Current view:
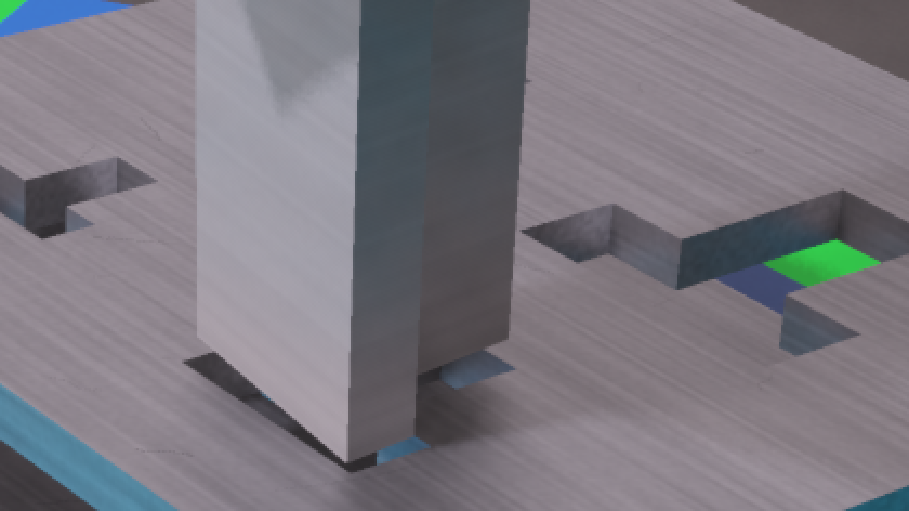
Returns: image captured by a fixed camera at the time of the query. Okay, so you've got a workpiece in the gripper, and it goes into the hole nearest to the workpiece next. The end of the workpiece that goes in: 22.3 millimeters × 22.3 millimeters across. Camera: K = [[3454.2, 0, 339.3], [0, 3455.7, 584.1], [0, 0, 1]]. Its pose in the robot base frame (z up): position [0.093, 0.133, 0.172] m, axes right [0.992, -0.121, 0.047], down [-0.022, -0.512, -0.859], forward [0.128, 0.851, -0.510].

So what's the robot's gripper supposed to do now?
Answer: Tilt the workpiece's top 8° away from the camera, pivoting on its tip. Turn it 2° counterclockwise, as seen from its top. Then guide it straight in.
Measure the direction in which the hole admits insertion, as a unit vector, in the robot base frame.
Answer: [0.00, 0.00, -1.00]
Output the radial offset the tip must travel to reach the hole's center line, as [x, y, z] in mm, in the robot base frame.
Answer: [-0.1, 0.0, 0.0]
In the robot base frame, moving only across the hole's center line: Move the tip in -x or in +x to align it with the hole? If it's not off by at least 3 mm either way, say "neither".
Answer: neither
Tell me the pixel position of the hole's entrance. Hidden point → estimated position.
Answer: (374, 380)
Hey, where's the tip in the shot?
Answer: (376, 356)
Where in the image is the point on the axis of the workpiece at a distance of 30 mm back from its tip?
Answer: (387, 51)
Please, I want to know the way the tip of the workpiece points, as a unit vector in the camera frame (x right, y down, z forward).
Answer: [-0.02, 0.78, 0.62]
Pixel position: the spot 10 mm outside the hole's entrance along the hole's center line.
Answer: (380, 276)
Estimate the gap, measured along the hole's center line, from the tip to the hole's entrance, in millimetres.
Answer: 2 mm
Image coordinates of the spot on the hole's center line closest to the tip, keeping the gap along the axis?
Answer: (375, 356)
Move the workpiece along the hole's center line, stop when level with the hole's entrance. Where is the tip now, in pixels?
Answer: (375, 380)
